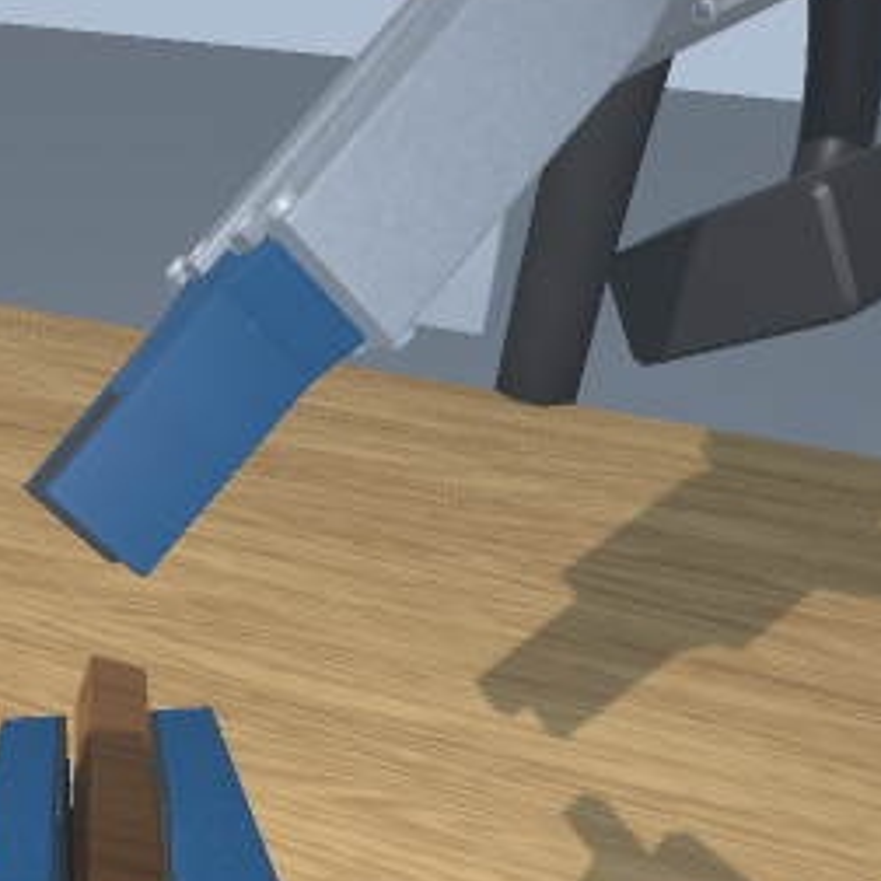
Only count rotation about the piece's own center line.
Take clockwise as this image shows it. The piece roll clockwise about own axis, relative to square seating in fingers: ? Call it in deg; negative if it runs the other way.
18

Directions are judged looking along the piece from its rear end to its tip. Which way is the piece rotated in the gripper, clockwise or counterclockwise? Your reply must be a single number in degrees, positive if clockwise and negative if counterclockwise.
18
